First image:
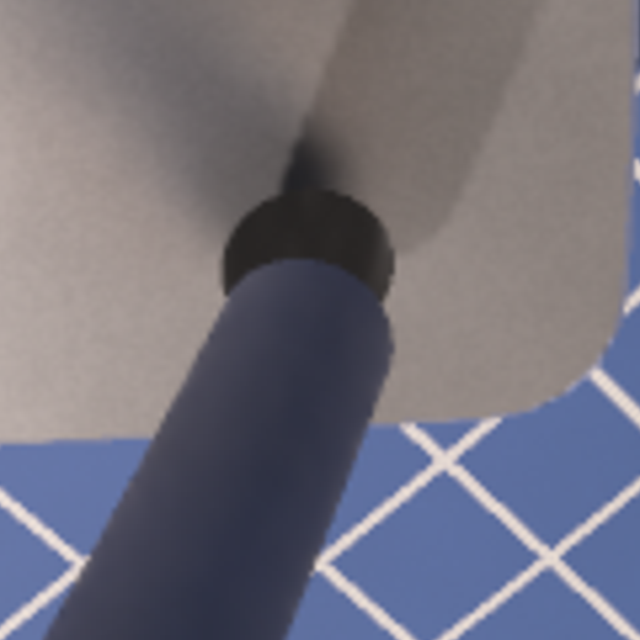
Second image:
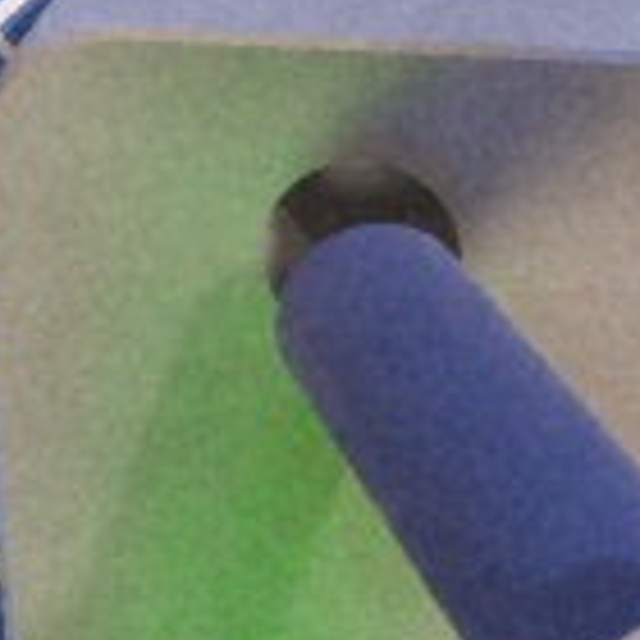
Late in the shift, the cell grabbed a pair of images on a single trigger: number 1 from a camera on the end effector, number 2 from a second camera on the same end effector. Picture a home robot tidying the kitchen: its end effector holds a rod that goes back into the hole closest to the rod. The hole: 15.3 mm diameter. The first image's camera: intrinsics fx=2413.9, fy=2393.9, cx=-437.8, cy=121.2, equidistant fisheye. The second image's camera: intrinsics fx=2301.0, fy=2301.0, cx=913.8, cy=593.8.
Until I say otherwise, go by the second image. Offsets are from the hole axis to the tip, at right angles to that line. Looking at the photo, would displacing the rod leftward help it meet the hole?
Yes

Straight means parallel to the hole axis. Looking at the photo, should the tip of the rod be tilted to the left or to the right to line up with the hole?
To the right.

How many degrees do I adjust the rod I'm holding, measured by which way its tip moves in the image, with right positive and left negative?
17°

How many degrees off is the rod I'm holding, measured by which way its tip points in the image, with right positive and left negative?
-17°
